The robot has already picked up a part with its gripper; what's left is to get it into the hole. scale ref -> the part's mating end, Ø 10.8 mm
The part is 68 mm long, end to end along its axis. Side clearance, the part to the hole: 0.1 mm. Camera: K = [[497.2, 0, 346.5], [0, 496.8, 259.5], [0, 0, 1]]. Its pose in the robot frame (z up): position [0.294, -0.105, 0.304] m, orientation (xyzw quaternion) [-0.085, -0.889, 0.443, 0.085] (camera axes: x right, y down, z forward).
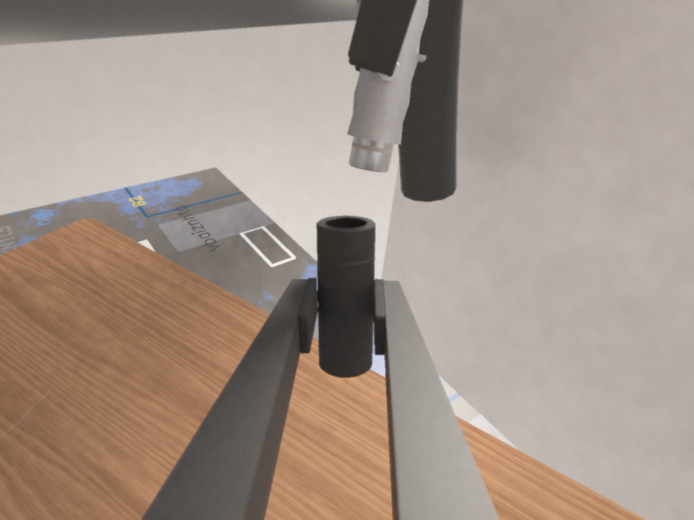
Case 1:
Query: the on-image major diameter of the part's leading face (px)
38 px
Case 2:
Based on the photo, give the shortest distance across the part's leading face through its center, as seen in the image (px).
5 px
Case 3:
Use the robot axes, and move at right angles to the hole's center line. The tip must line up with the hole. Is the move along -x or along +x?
+x
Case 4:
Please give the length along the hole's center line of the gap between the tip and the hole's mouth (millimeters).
13.8 mm
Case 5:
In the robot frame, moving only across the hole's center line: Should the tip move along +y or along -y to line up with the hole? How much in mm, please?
+y, 2.3 mm
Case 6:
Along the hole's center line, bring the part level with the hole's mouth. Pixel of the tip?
(367,218)
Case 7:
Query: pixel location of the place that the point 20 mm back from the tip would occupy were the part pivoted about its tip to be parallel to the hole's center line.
(369,88)
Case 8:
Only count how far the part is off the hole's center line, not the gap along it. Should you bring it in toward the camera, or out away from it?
In toward the camera
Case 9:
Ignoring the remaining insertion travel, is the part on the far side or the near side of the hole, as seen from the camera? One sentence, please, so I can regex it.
It is on the far side.
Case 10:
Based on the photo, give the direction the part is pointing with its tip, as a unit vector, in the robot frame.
[0.17, 0.28, -0.94]
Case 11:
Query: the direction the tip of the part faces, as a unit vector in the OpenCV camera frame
[-0.18, 0.94, 0.31]
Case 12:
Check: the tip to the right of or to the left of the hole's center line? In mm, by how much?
Right, 5.8 mm
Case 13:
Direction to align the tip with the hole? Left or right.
Left
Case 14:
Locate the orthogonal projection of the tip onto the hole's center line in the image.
(346,170)
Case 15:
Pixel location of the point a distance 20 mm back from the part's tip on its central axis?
(383,89)
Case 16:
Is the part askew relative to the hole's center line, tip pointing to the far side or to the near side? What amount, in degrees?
Near side, 1.4 deg
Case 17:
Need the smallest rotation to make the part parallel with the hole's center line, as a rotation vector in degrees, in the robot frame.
[1, 9, 3]
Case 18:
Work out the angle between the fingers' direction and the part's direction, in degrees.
6.9 deg
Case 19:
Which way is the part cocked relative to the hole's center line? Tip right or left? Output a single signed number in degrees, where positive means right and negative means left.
-9.9
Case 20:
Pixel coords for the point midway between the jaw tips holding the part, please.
(372,73)
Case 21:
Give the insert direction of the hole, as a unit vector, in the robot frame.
[0.00, 0.30, -0.95]
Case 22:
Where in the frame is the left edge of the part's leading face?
(349,164)
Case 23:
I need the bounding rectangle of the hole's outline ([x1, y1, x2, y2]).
[325, 217, 366, 227]
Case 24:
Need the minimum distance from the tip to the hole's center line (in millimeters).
7.0 mm
